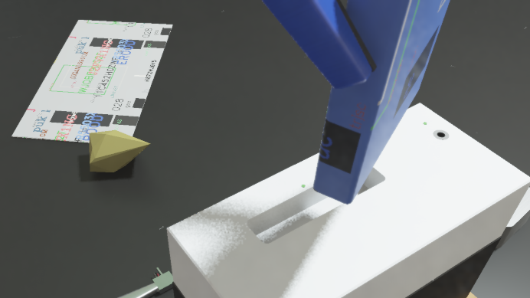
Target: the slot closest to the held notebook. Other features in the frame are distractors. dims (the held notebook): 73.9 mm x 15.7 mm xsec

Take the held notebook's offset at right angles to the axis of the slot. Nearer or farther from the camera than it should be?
nearer
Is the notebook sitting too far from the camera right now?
No
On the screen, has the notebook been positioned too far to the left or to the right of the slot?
It has been positioned too far to the right.
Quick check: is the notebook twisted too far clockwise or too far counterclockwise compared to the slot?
counterclockwise
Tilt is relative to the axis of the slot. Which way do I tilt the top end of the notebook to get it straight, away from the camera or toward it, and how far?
Away from the camera, 5 degrees
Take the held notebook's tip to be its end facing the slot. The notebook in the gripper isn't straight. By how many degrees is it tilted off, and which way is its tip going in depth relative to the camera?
5°, tip away from the camera
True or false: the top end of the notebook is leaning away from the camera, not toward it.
False
